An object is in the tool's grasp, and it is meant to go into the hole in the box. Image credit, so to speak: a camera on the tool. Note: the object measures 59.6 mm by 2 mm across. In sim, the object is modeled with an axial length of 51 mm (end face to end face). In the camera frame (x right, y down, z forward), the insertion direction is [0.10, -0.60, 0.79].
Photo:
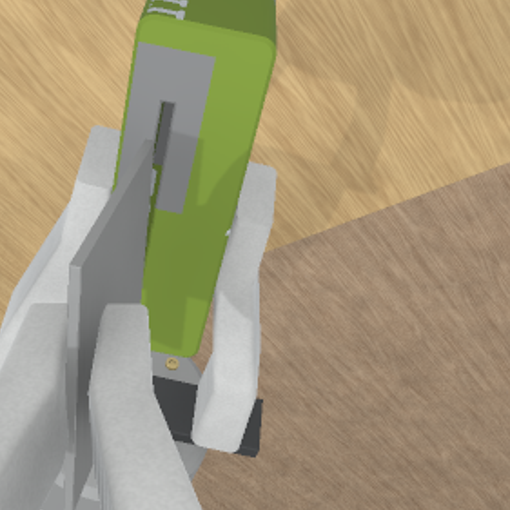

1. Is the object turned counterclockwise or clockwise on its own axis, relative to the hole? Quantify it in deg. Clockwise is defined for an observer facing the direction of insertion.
counterclockwise, 5 deg
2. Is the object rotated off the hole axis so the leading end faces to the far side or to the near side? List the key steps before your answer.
If it were straight, the object would be seen about 36° from end-on
It's seen about 35° from end-on
Its rear end leans 36 - 35 = 1° to the near side, so its leading end points to the far side
Answer: far side
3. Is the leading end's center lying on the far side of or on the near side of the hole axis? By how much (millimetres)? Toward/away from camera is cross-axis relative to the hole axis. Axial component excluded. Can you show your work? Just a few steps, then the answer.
Leading end at (140, 258), hole at (146, 220)
Gap along the axis ≈ 8.0 mm
Pushed straight in, it lands at (144, 238)
Its miss has a component of 18.3 px to the far side
Scale that way ≈ 3.5 px/mm
Offset = 18.3 / 3.5 = 5.2 mm
Answer: far side, 5.2 mm
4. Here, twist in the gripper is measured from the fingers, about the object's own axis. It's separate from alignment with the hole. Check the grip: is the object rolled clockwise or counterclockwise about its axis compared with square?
clockwise
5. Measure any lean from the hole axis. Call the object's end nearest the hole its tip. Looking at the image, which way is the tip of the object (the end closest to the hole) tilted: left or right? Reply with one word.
right
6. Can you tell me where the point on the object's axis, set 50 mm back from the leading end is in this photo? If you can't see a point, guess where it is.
(72, 401)
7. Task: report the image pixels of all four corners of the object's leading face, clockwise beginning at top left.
(145, 140), (154, 142), (136, 356), (128, 354)
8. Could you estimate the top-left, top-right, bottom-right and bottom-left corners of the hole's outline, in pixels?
(162, 102), (174, 104), (133, 317), (123, 315)
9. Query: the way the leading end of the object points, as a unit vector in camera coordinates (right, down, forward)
[0.21, -0.54, 0.82]
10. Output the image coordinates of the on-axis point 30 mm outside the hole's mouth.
(128, 299)
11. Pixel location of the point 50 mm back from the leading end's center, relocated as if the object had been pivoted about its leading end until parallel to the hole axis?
(105, 417)
